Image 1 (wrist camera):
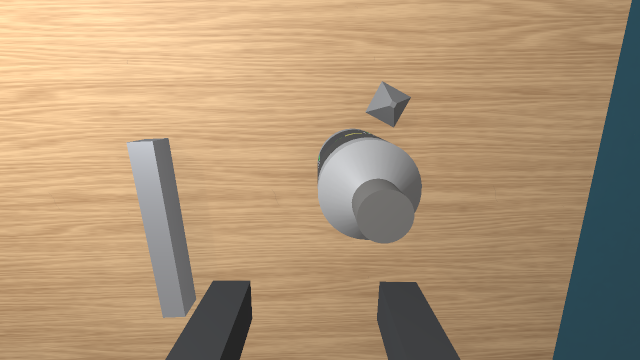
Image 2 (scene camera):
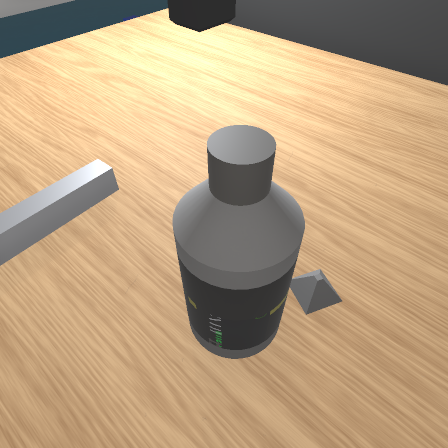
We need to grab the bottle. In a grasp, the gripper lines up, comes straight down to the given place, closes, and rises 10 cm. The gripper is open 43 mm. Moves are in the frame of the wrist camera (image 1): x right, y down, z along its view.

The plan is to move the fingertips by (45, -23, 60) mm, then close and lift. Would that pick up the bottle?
No
